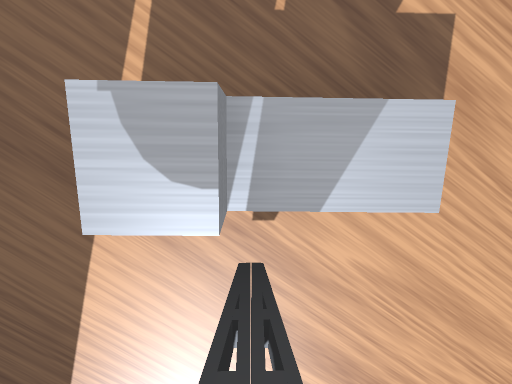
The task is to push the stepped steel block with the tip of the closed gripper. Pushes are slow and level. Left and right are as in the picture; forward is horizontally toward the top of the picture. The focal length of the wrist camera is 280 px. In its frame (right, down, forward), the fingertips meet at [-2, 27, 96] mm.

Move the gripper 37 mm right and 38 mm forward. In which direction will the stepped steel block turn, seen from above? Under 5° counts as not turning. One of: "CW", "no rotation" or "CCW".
CCW
